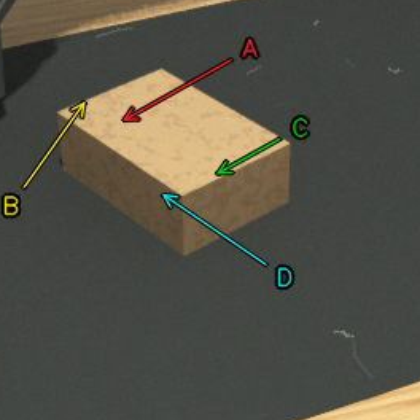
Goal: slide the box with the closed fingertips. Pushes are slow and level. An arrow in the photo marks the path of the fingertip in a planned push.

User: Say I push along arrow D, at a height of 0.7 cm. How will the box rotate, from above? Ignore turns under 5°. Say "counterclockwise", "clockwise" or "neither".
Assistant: clockwise
